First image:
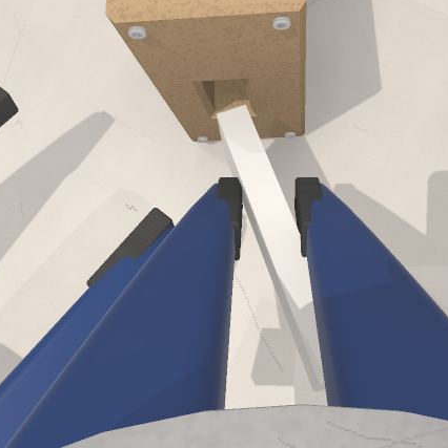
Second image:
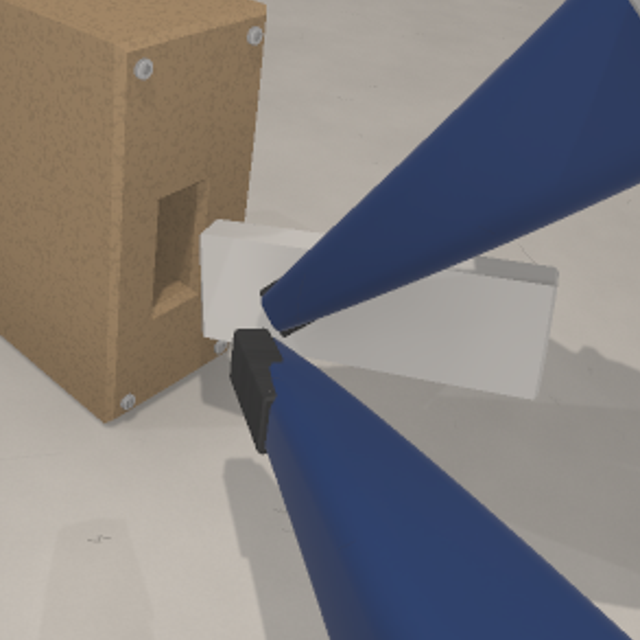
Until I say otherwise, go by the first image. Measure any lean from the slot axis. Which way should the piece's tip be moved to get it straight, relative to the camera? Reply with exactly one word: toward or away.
toward
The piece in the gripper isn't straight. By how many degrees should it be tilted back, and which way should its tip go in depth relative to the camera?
13°, tip toward the camera
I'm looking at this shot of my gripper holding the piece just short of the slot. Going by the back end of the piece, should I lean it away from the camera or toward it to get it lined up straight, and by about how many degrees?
Away from the camera, 13°
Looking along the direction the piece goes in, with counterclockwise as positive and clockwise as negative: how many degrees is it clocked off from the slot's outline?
-5°
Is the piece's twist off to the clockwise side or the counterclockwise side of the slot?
clockwise
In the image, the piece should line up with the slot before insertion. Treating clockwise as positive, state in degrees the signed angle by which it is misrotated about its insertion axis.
+5°
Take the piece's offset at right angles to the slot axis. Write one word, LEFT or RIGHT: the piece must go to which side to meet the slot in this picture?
LEFT
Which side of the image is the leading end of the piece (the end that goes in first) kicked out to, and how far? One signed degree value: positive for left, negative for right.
18°
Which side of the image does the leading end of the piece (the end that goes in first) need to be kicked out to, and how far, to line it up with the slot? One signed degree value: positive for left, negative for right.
-18°
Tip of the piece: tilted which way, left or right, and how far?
18° to the left
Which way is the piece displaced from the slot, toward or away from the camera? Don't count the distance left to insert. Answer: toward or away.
away
